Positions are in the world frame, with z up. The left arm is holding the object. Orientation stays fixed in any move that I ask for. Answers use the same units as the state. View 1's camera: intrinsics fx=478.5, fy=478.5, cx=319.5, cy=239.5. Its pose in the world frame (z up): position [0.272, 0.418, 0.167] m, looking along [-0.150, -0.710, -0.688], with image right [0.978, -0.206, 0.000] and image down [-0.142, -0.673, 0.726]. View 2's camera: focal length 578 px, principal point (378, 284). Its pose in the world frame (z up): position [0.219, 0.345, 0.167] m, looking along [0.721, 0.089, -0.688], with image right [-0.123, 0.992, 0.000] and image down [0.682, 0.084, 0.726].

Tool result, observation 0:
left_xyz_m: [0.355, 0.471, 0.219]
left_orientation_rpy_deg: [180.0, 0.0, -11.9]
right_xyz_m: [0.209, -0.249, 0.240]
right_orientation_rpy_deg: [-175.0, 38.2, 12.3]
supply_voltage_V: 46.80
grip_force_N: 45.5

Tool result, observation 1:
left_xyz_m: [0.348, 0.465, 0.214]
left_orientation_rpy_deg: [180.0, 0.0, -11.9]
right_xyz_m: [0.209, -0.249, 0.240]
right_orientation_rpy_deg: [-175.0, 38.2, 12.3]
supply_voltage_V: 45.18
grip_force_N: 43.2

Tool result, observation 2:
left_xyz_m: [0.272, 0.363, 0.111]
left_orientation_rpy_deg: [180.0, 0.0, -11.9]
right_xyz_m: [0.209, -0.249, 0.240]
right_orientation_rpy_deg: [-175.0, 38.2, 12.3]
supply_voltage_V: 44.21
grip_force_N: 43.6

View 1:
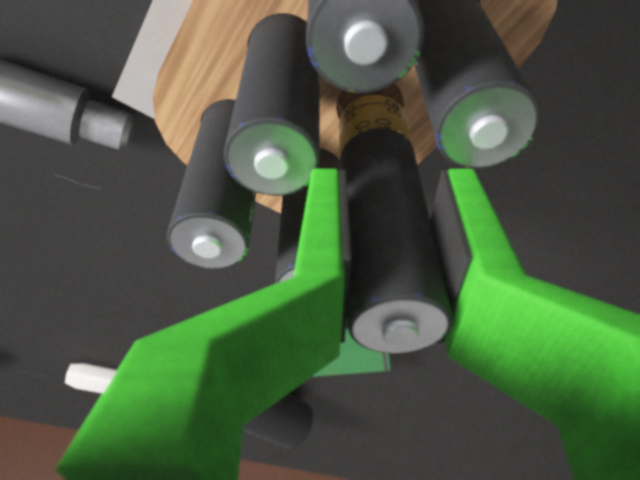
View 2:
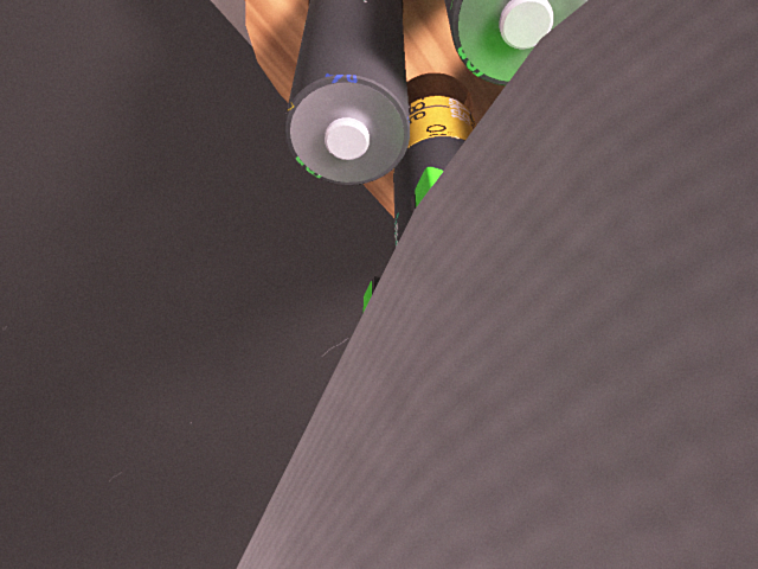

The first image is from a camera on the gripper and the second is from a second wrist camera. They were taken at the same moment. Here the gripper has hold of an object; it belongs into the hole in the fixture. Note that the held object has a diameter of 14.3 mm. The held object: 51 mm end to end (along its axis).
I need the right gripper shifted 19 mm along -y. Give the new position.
[0.209, -0.268, 0.240]
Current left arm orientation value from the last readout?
[180.0, 0.0, -11.9]
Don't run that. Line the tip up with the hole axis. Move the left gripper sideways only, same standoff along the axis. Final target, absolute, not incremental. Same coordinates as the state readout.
[0.272, 0.363, 0.111]
